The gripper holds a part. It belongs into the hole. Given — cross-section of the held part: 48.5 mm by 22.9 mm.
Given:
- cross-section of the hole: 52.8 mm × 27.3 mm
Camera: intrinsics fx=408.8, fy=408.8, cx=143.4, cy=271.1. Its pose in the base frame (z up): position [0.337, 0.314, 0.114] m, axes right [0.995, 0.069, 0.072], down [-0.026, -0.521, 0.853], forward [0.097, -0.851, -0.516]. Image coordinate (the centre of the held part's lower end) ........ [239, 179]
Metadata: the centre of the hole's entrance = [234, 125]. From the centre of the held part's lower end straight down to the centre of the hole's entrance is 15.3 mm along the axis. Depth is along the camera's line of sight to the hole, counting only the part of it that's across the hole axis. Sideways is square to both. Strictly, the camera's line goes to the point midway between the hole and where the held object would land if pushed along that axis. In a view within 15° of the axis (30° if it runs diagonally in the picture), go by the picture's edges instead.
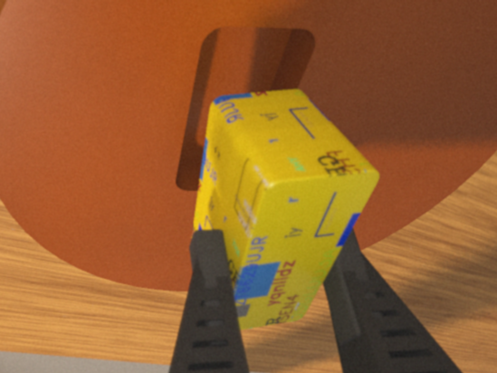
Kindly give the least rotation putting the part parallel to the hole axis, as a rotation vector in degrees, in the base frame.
[10, -6, 0]
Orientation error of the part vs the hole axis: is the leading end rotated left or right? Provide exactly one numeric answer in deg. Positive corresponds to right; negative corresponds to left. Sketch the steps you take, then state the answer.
Leading end at [239, 179]
30 mm back along its center line: [285, 261]
If it were straight, that would be at [264, 275]
The difference has a component of 23.8 px right
At about 4.6 px/mm, that's 23.8 / 4.6 = 5.2 mm
Its back end leans asin(5.2 / 30) = 10° that way, so its leading end points left
Final answer: -10
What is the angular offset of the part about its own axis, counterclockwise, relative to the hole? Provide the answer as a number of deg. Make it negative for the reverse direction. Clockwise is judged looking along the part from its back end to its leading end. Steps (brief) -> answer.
Across its leading end, its midline runs from [198, 184] to [279, 175]
Matched to the hole, that would run from [198, 183] to [278, 176]
So it's rolled about 2° counterclockwise
Final answer: +2
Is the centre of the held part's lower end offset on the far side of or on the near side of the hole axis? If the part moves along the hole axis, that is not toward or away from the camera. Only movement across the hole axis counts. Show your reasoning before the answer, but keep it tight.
Leading end at [239, 179], hole at [234, 125]
Gap along the axis ≈ 15.3 mm
Pushed straight in, it lands at [229, 140]
Its miss has a component of 13.1 px to the far side
Scale that way ≈ 2.67 px/mm
Offset = 13.1 / 2.67 = 4.9 mm
Final answer: Far side
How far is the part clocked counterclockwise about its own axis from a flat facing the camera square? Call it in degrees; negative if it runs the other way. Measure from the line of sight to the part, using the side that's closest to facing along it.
-33
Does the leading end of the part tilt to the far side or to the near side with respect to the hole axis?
Far side
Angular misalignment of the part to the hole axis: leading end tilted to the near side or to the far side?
Far side
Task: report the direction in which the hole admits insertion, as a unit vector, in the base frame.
[0.00, 0.00, -1.00]
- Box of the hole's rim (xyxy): [173, 25, 322, 191]
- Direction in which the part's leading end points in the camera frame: [-0.19, -0.75, 0.64]
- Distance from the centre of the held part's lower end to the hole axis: 5.5 mm
